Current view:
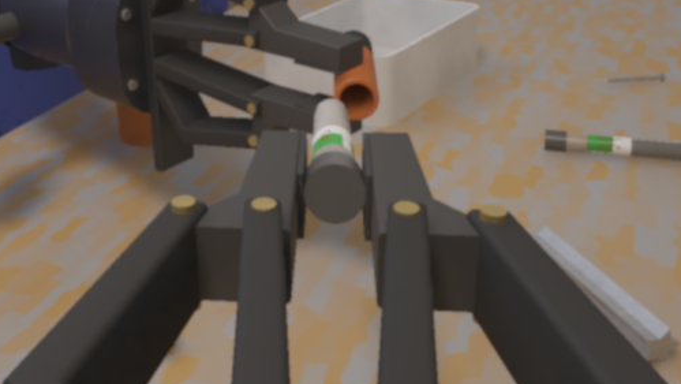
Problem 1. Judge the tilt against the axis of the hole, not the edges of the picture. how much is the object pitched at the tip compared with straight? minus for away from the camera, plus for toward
-12°
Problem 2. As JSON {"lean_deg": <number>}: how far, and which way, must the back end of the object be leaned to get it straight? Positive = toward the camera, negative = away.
{"lean_deg": -12}
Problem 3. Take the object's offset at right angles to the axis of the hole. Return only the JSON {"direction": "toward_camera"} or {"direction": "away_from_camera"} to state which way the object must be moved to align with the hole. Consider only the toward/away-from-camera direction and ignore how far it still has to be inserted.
{"direction": "away_from_camera"}
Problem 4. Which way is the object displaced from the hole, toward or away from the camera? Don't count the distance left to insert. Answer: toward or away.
toward
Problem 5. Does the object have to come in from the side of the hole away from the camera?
No
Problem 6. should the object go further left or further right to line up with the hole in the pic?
further right
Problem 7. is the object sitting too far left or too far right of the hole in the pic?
too far left
